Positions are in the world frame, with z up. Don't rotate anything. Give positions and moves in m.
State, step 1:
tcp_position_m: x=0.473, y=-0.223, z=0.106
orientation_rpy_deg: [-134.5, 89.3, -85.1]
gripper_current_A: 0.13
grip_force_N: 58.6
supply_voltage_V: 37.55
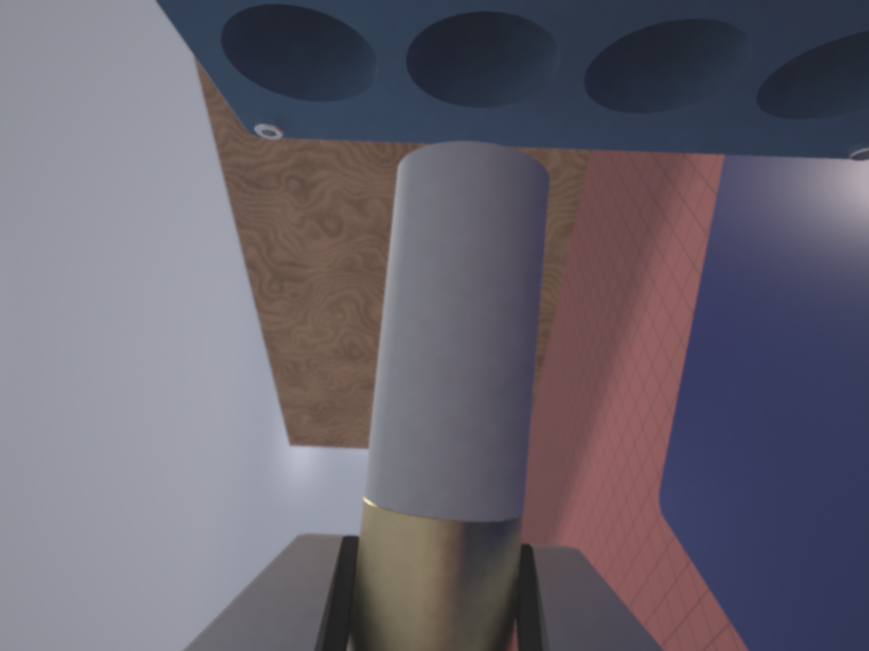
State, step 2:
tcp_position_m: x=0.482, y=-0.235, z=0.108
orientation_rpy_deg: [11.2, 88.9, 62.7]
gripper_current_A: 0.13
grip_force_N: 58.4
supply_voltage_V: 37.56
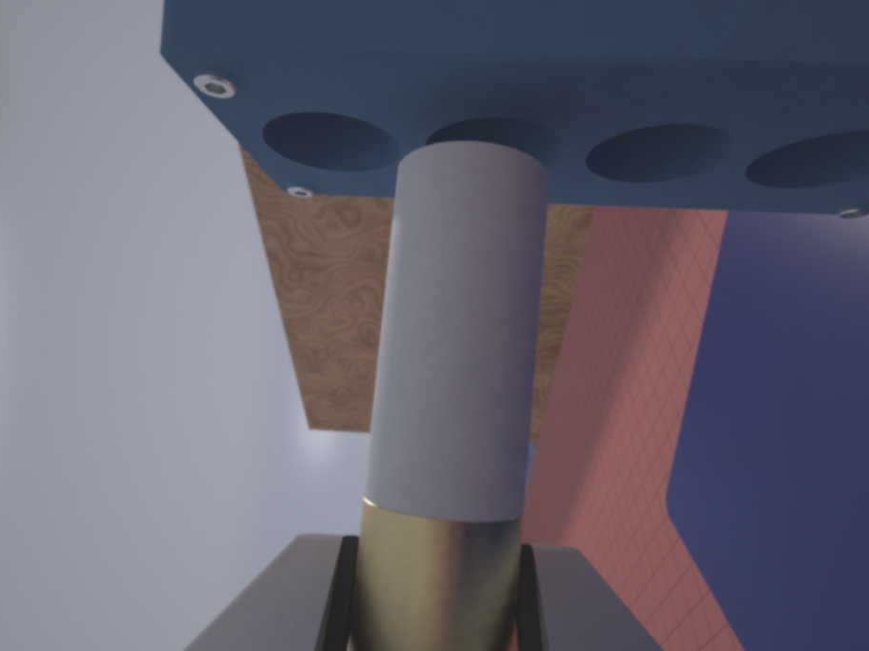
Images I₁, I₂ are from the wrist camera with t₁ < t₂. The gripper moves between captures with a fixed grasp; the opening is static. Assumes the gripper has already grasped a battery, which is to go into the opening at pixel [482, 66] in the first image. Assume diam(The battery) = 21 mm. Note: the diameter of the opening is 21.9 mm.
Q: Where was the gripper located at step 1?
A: x=0.473, y=-0.223, z=0.106
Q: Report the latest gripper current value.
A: 0.13 A
